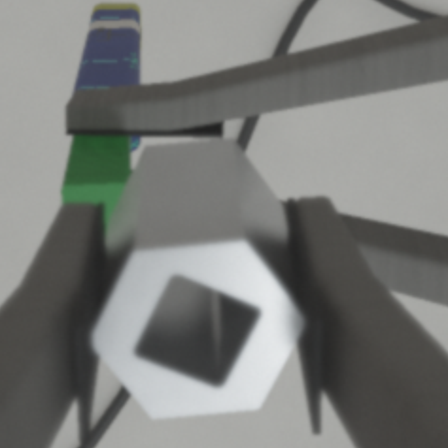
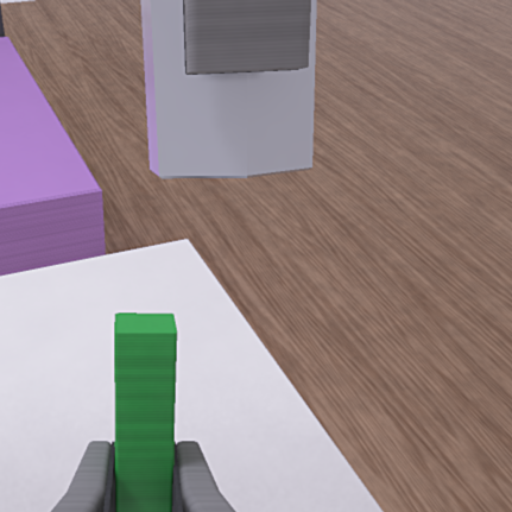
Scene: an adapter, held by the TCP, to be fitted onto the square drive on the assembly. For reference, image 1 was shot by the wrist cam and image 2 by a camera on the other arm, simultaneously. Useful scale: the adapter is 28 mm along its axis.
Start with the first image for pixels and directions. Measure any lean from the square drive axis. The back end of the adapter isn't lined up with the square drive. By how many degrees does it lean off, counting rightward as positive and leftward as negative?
-2°

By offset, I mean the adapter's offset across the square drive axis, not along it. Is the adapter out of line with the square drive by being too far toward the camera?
Yes

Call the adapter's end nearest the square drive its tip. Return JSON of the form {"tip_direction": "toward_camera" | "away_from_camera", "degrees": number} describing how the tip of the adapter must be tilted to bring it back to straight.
{"tip_direction": "away_from_camera", "degrees": 4}

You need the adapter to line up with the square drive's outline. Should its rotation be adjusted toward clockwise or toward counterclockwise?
It should be adjusted toward counterclockwise.

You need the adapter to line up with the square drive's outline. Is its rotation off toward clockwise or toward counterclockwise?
It's off toward clockwise.

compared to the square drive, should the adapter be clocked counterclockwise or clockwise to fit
counterclockwise

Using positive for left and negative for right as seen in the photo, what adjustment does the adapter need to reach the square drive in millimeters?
+13.2 mm

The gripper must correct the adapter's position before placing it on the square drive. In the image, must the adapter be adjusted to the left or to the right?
To the left
